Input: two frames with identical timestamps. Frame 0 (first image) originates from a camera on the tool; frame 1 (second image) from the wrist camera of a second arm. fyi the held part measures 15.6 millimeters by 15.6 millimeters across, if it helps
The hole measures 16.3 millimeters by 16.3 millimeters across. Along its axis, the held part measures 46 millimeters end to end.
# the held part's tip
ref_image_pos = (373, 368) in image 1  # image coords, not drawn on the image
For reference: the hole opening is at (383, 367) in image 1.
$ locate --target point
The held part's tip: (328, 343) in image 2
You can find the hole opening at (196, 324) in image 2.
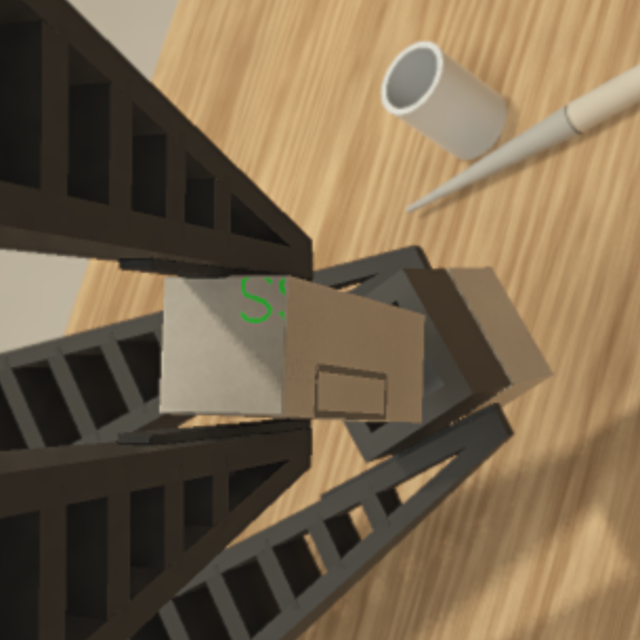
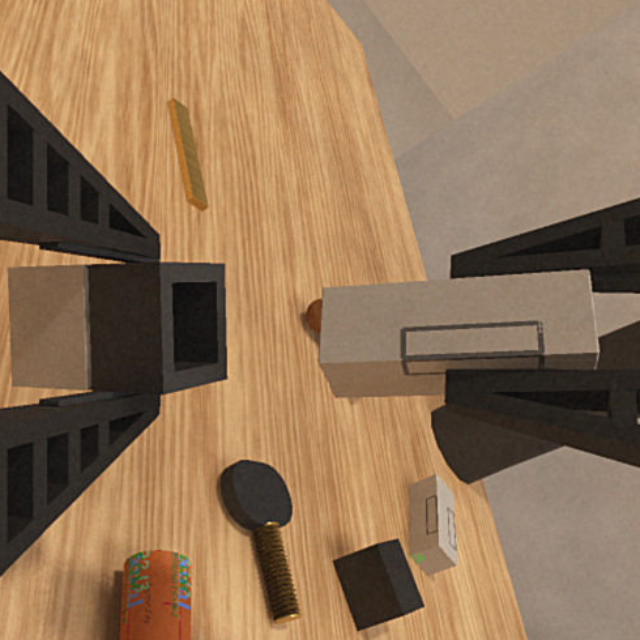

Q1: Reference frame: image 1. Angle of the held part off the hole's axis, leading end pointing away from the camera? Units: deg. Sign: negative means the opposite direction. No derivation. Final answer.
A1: 9

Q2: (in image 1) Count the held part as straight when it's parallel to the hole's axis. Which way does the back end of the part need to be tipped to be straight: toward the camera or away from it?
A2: The back end needs to be tipped away from the camera.

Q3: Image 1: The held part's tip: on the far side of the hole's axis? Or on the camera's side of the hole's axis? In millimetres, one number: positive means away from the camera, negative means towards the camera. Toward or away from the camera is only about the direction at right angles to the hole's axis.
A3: -11.1

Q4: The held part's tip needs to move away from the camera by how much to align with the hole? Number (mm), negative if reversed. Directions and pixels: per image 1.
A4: 11.1

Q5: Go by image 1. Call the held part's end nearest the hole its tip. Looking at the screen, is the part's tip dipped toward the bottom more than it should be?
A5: Yes

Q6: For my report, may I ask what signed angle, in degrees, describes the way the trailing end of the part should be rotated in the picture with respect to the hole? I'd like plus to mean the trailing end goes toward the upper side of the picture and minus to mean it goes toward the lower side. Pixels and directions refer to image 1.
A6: -7°

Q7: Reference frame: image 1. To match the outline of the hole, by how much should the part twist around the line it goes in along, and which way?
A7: Anticlockwise, 31°.

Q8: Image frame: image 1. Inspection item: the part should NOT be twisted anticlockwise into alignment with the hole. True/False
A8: False
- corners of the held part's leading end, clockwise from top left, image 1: (326, 315), (425, 315), (422, 422), (322, 420)
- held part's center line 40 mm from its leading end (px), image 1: (246, 349)
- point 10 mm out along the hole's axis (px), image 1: (353, 372)
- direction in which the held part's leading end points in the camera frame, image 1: [0.31, 0.06, 0.95]
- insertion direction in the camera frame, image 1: [0.43, -0.08, 0.90]
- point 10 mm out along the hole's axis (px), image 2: (242, 325)
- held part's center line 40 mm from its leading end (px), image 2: (554, 333)
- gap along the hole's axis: 22.8 mm
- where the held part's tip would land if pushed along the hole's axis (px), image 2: (223, 341)
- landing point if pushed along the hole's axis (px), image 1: (442, 357)

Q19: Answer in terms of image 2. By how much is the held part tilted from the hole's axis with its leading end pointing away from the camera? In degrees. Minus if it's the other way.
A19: -10

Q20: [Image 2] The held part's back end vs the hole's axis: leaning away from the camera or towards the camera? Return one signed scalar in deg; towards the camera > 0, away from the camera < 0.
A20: -10
